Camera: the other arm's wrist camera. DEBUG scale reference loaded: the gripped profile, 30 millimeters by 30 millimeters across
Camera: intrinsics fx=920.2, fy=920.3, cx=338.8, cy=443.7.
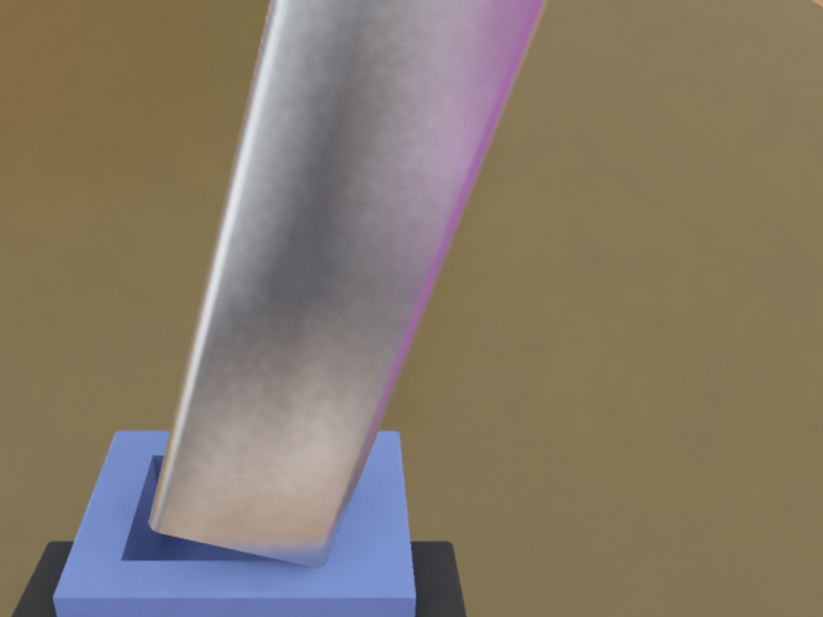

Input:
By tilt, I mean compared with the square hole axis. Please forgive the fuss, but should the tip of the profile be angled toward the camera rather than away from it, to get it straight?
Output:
Yes

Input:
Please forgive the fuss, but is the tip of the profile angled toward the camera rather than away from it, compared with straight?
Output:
No

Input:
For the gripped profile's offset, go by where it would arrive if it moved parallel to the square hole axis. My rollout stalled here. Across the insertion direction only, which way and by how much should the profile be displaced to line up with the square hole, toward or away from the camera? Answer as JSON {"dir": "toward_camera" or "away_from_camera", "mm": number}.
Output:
{"dir": "away_from_camera", "mm": 4.0}

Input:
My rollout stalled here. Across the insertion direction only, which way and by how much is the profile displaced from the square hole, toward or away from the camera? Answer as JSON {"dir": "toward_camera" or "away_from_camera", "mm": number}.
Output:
{"dir": "toward_camera", "mm": 4.0}

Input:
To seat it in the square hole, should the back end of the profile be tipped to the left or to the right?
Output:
left

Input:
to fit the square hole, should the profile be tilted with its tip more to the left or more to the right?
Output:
right

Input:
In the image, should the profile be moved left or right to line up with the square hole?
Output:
Left

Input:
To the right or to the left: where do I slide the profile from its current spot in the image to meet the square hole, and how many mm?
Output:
To the left, 3.9 mm

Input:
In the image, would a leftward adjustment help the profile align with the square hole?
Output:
Yes
